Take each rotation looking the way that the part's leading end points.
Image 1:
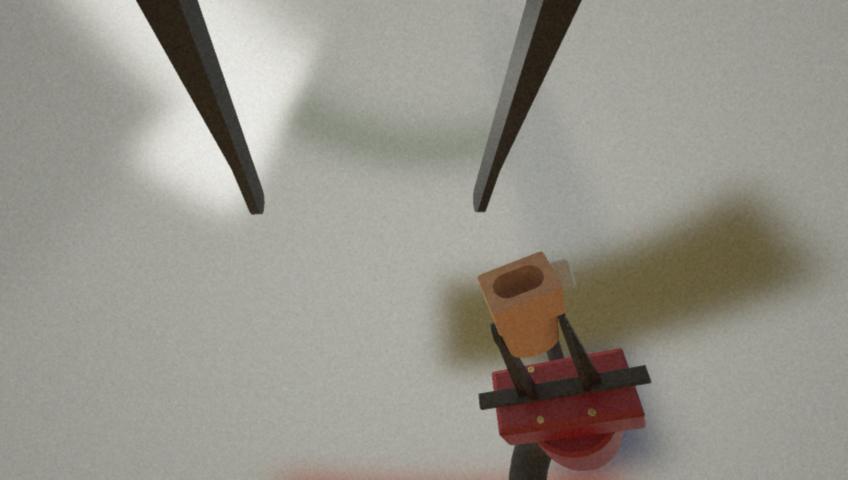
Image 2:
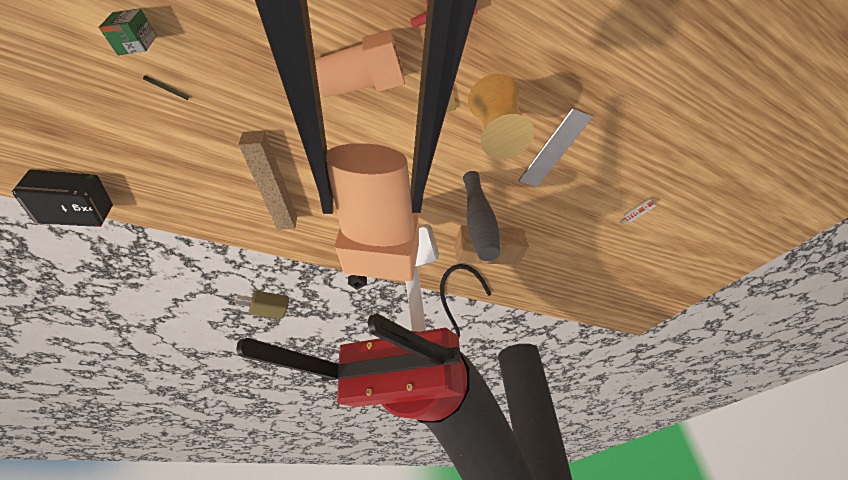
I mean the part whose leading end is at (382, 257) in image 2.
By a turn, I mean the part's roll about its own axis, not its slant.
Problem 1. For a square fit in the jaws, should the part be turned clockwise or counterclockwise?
Counterclockwise
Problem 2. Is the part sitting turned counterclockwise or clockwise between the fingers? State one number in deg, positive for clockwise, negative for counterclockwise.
12.5
